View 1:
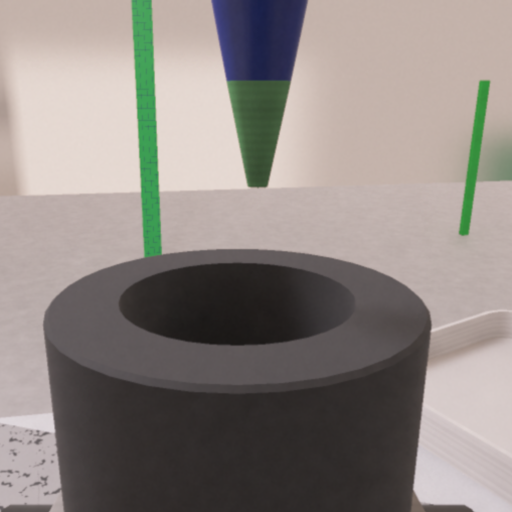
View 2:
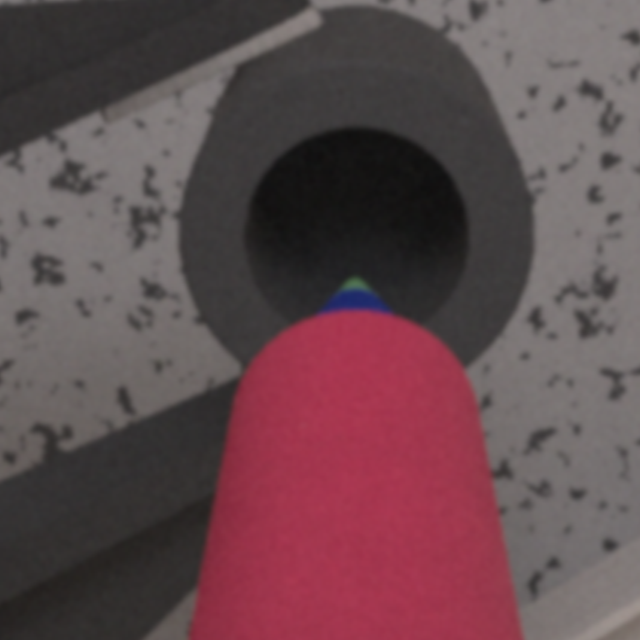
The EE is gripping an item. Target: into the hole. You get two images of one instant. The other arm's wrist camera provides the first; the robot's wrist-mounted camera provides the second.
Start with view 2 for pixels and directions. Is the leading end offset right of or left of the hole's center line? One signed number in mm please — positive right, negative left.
-0.2
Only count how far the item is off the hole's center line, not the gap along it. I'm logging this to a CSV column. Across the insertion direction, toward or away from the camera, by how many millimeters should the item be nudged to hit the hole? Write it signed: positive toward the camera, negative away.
2.0
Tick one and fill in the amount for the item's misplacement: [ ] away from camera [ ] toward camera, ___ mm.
Away from camera, 2.0 mm
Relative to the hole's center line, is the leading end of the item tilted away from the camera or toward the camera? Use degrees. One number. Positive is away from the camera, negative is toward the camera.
0
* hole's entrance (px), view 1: (237, 295)
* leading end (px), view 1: (257, 186)
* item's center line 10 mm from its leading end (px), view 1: (258, 61)
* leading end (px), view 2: (355, 288)
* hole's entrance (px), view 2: (356, 237)
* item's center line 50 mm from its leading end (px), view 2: (355, 527)
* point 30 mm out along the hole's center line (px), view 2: (357, 337)
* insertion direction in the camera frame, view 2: [-0.01, -0.20, 0.98]
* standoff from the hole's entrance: 10.3 mm
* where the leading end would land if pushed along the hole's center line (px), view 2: (355, 257)
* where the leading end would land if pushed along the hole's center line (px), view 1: (256, 299)
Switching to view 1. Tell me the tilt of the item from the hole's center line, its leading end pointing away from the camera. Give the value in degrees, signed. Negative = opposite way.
0
